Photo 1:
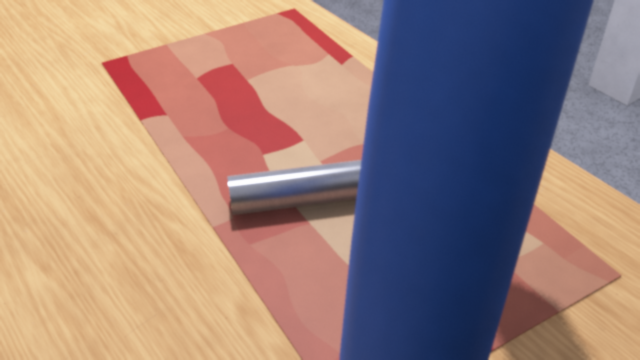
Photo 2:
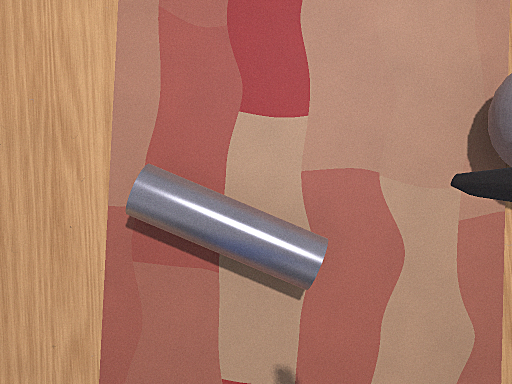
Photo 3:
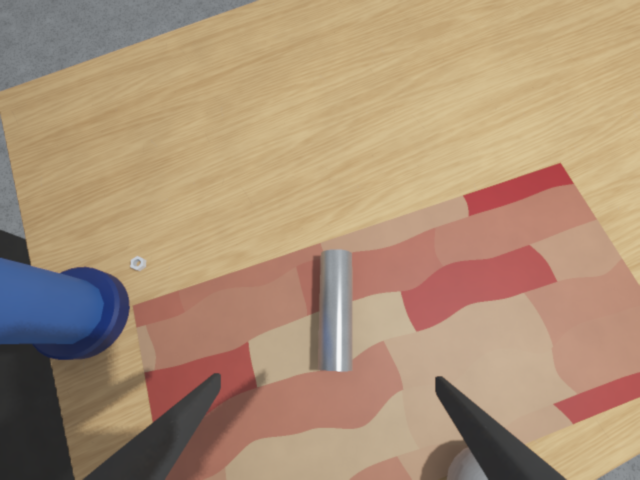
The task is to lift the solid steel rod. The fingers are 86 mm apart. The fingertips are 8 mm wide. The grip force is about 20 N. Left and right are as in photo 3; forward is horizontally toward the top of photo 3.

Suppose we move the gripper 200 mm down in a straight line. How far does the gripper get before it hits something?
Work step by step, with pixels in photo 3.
Path of the gripper's tip: (327, 382) to (327, 365)
Height above the table: 206 mm to 6 mm
Nothing is in the way.
Answer: All the way
